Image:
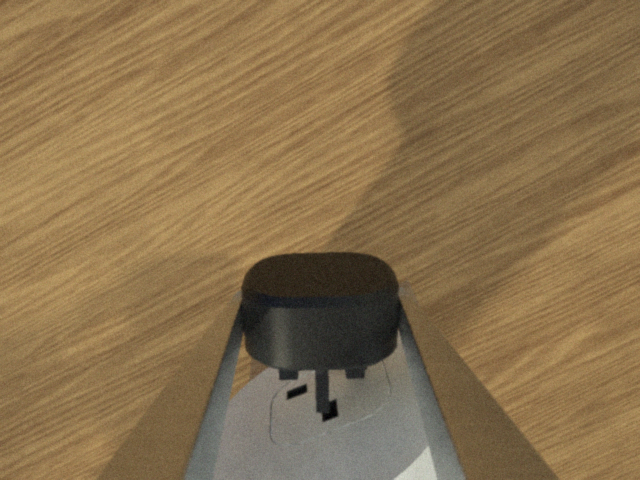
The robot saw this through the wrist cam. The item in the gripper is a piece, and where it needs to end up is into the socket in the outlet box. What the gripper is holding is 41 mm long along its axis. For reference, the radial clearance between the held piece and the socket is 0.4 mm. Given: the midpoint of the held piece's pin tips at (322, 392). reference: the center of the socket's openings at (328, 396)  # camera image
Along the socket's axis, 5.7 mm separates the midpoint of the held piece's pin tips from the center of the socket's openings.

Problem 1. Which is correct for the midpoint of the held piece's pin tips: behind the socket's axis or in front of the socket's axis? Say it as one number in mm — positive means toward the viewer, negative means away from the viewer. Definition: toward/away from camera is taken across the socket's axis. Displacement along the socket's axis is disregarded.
5.3
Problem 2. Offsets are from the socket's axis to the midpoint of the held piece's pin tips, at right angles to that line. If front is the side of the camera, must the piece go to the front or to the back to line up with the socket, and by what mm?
To the back, 5.3 mm.
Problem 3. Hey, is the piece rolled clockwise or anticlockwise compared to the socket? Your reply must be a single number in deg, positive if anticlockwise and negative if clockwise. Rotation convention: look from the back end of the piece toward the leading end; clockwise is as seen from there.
-2
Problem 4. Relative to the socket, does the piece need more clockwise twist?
No.
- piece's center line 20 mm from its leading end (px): (321, 336)
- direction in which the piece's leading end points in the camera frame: [0.02, 0.95, 0.31]
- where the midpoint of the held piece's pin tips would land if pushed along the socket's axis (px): (329, 406)
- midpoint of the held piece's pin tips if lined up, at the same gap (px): (321, 383)
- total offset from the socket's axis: 5.4 mm
